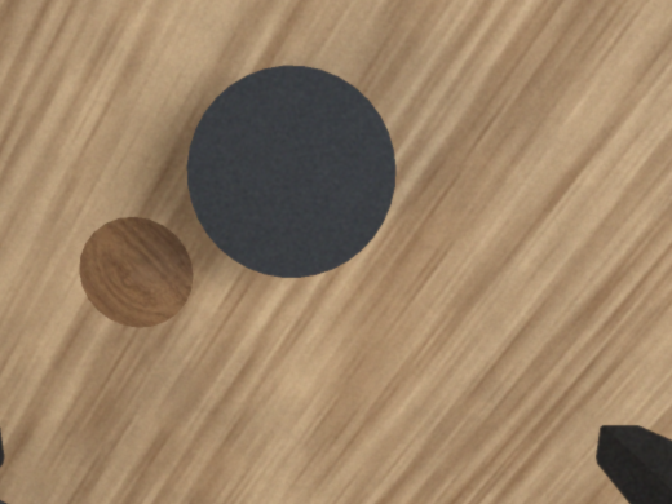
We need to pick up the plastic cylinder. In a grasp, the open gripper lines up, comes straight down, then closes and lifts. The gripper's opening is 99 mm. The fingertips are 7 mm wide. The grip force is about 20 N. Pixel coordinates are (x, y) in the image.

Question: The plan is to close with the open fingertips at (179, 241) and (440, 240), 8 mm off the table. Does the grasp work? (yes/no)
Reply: no
